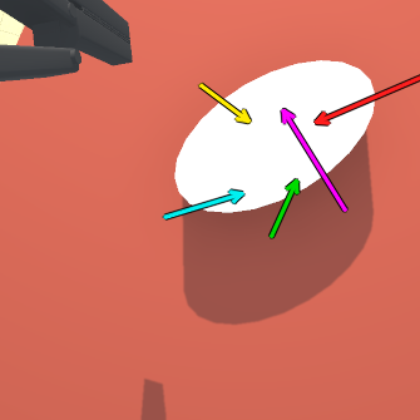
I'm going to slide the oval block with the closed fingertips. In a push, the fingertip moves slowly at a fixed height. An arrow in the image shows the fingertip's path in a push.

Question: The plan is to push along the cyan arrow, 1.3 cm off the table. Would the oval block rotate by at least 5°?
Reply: Yes.
